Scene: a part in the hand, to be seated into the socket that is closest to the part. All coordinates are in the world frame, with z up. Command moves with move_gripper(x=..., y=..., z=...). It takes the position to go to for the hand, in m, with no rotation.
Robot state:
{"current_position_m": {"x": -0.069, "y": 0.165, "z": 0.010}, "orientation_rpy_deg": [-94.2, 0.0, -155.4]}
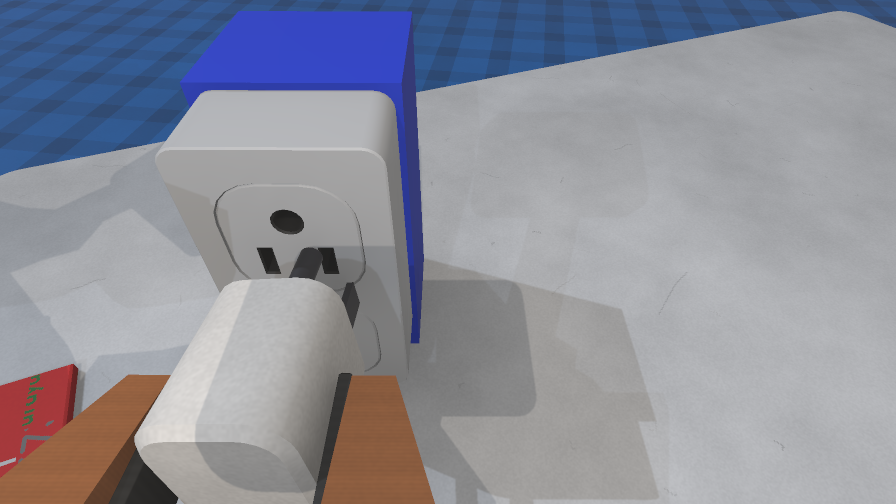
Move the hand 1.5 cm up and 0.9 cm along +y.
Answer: move_gripper(x=-0.069, y=0.174, z=0.025)

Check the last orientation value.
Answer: [-94.2, 0.0, -155.4]
